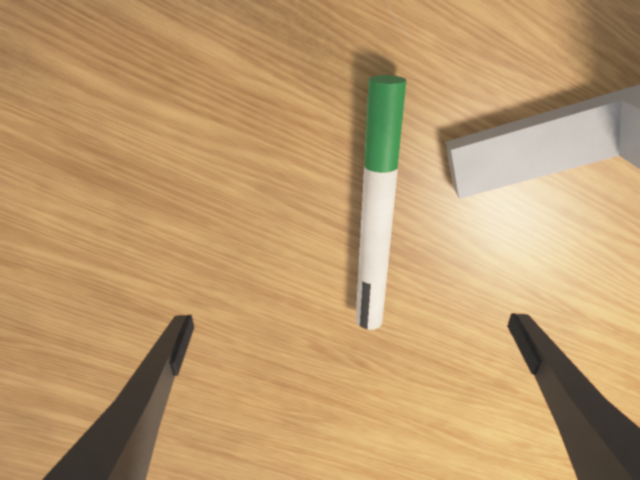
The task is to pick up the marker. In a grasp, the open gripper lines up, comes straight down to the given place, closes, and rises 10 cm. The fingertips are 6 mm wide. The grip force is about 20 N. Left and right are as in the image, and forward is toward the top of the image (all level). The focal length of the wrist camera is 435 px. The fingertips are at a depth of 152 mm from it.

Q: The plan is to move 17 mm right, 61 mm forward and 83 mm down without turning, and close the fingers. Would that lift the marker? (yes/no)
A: yes
